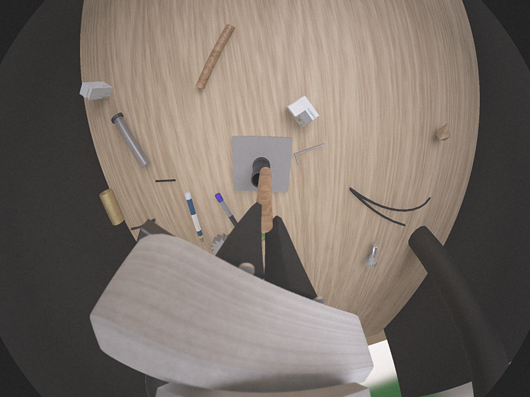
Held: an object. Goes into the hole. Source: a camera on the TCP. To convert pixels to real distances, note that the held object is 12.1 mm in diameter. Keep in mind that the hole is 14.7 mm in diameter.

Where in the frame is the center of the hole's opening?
(259, 180)
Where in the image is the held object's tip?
(265, 172)
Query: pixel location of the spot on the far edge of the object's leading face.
(265, 177)
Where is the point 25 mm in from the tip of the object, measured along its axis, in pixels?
(265, 182)
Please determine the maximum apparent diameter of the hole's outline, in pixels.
14
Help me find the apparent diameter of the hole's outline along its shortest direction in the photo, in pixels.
13
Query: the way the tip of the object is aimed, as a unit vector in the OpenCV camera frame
[0.03, -0.50, 0.87]
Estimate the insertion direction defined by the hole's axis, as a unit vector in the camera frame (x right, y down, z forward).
[0.03, -0.49, 0.87]
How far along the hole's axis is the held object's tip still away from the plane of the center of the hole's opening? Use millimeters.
Can't tell exactly from this far: probably 0 to 3 mm. A closer look would help.
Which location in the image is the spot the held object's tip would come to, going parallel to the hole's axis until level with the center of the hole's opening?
(265, 172)
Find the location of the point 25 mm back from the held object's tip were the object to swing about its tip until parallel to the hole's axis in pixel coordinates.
(265, 182)
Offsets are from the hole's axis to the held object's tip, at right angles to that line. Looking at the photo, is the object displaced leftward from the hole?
No
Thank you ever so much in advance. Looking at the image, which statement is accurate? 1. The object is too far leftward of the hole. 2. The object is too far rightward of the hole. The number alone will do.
2
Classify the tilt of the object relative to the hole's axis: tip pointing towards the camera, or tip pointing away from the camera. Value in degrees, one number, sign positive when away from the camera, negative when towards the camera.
0
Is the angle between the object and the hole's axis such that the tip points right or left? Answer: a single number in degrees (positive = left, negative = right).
0
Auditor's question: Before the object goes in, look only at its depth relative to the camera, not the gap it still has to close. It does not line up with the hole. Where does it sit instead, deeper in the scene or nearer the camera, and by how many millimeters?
Nearer the camera, 9.2 mm
